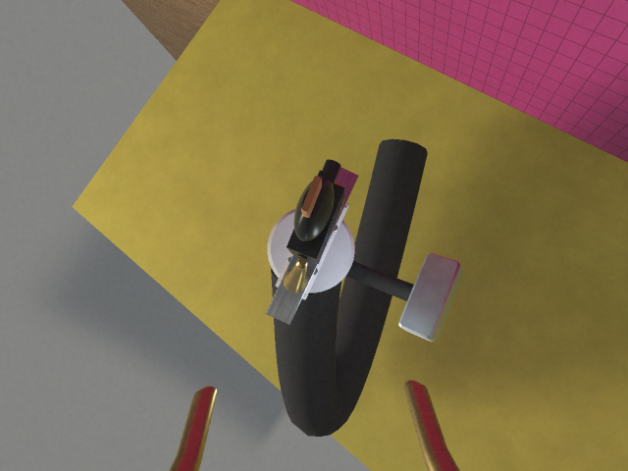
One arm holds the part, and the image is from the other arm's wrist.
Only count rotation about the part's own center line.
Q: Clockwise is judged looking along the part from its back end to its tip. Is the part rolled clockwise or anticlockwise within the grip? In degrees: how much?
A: Clockwise, 3.2°
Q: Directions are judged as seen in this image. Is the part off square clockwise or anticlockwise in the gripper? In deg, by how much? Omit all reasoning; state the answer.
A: Anticlockwise, 3.2°
